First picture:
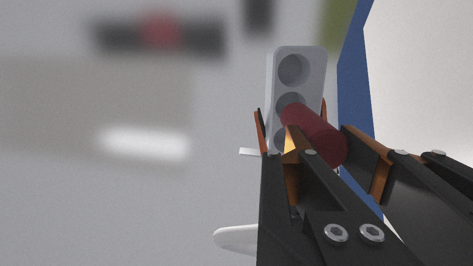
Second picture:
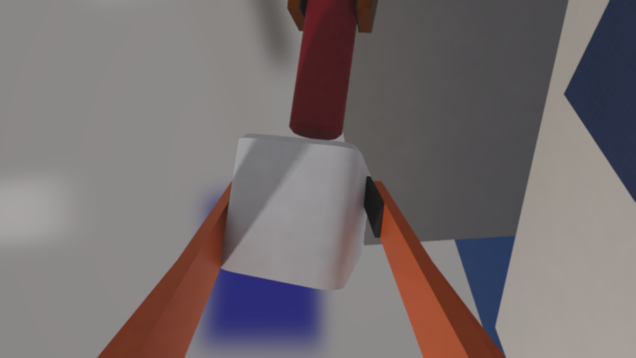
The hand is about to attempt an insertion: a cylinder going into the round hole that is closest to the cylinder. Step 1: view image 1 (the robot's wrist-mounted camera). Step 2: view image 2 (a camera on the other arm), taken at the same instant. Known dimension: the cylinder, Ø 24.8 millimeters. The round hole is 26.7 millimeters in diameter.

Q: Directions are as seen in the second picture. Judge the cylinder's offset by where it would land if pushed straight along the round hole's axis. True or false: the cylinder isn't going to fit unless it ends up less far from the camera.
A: False
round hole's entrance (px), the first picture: (291, 107)
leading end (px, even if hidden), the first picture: (294, 116)
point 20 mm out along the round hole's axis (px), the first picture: (296, 113)
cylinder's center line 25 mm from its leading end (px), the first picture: (303, 125)
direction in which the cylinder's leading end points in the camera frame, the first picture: [0.01, -0.34, 0.94]
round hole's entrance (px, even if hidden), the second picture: (311, 158)
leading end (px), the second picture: (314, 134)
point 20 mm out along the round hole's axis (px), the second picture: (317, 117)
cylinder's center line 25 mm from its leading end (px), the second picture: (322, 82)
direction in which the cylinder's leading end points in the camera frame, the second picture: [-0.14, 0.99, -0.07]
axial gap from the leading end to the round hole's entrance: 10.2 mm
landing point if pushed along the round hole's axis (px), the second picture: (311, 156)
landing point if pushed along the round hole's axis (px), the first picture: (291, 113)
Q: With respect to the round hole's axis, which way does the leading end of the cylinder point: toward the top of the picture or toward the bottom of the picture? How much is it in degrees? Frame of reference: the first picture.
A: 0.2° down
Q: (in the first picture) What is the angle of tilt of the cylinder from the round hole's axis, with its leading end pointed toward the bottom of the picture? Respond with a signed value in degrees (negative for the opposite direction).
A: 0.2
